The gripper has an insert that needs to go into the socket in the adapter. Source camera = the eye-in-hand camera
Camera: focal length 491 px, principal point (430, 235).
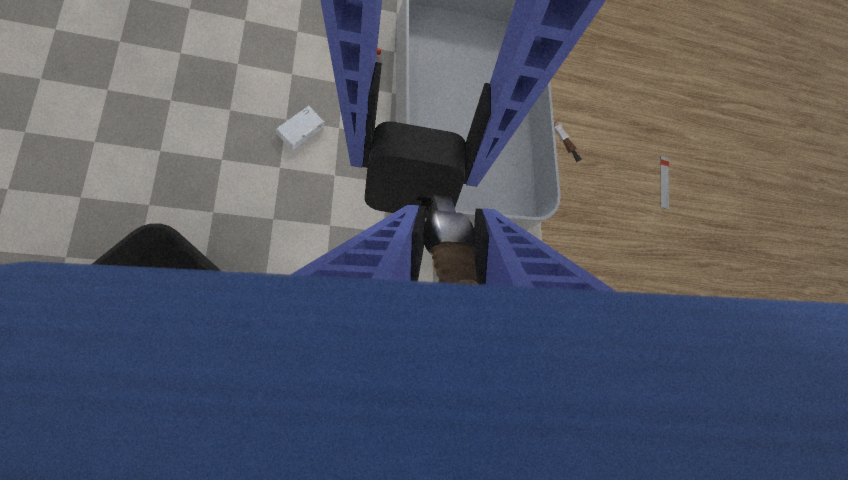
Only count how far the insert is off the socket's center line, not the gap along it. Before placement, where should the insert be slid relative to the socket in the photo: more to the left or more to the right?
It should be slid more to the left.

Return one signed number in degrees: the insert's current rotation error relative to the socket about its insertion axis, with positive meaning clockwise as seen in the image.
12

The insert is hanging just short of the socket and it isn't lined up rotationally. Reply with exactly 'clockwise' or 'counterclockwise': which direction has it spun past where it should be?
clockwise

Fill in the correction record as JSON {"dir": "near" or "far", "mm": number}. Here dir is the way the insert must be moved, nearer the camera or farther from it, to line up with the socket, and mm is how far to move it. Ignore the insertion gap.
{"dir": "far", "mm": 9.6}

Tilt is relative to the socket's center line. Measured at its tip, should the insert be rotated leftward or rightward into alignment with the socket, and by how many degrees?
Rightward, 16°

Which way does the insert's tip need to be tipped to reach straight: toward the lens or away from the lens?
Toward the lens, by 2°.

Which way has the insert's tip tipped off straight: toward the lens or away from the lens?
Away from the lens, by 2°.

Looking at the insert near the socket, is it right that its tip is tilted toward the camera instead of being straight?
No
